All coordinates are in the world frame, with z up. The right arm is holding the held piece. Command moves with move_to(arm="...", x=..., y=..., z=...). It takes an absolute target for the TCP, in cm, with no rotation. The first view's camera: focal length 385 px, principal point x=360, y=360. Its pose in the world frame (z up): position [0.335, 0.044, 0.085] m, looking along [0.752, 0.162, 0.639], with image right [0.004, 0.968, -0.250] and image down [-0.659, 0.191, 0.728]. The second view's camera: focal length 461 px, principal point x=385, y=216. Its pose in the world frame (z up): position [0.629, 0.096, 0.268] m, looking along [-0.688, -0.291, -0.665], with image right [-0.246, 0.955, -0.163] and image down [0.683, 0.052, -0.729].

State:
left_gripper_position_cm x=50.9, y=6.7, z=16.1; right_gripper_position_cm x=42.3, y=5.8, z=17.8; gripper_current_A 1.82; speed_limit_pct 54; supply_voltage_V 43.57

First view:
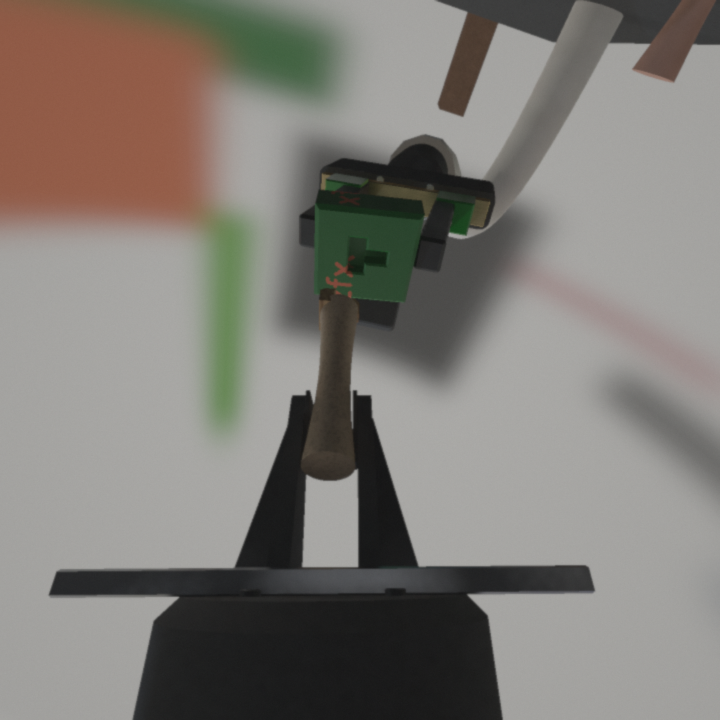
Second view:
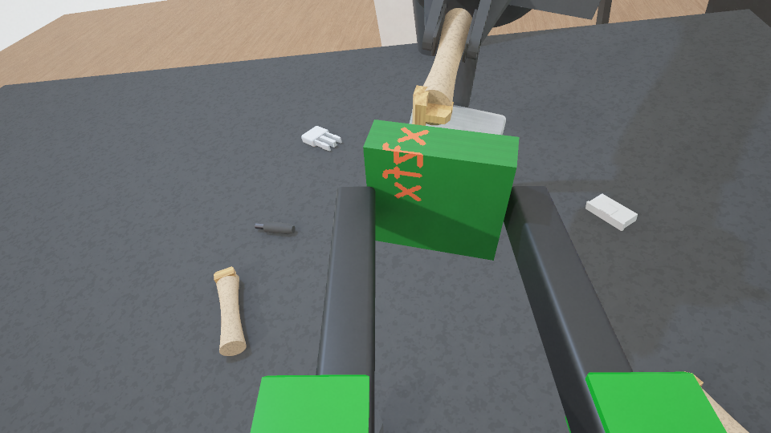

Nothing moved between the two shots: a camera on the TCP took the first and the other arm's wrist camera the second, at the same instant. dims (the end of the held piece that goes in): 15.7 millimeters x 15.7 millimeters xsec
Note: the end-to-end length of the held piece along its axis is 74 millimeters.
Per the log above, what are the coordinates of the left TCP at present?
x=50.9, y=6.7, z=16.1

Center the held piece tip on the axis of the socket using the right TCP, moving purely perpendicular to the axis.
move_to(arm="right", x=42.3, y=6.8, z=17.3)
